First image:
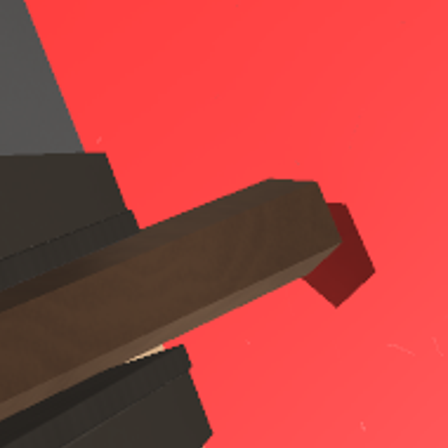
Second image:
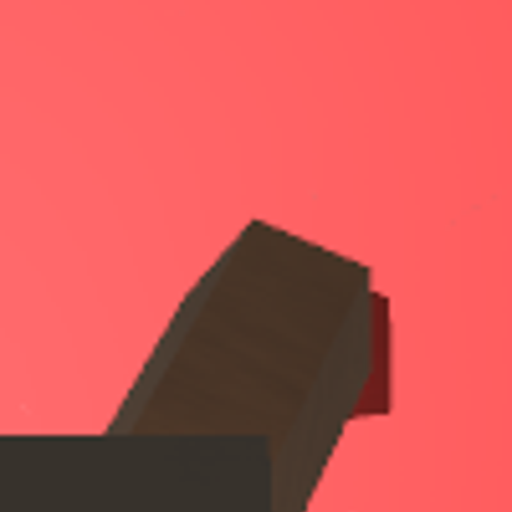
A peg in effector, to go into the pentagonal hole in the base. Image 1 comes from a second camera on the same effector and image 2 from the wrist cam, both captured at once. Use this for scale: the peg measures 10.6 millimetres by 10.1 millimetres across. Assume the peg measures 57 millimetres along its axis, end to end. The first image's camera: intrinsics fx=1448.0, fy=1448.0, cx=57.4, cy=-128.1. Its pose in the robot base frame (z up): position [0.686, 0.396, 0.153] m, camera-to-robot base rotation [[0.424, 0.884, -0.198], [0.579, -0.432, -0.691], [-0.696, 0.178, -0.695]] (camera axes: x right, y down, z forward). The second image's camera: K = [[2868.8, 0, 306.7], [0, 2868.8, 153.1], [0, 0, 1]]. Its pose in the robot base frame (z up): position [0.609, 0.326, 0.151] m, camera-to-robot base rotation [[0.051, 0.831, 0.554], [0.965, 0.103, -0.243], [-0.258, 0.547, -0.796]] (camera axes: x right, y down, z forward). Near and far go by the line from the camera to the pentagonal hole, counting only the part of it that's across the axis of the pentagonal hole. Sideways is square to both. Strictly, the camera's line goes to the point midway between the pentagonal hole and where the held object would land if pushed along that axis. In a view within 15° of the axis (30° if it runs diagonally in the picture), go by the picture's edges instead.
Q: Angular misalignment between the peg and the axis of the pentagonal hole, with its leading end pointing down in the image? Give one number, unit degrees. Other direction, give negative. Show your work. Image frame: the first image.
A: Leading end at (299, 222)
30 mm back along its center line: (95, 311)
If it were straight, that would be at (97, 313)
The difference has a component of 2.4 px up in the image
At about 11.4 px/mm, that's 2.4 / 11.4 = 0.2 mm
Its tail end leans asin(0.2 / 30) = 0° that way
Answer: 0
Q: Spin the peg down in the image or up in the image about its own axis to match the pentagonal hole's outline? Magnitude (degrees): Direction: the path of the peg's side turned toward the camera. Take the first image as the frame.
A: 1 deg up
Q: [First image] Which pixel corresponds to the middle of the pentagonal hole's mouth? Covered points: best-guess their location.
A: (326, 249)
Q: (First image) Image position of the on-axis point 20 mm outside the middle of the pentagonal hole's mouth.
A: (201, 310)
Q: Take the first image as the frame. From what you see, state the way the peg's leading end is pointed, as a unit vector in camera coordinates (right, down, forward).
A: [0.73, -0.11, 0.67]
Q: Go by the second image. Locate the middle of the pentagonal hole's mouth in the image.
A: (299, 344)
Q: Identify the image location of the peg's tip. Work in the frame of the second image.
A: (287, 308)
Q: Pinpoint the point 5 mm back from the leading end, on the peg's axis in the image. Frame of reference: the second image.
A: (260, 359)
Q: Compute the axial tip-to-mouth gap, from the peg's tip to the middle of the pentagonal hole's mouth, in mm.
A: 2.2
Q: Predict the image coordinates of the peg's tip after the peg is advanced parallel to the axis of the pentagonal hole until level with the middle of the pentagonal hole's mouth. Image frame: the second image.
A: (298, 286)
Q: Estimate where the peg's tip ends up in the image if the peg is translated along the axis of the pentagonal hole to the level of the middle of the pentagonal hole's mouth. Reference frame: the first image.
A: (312, 216)
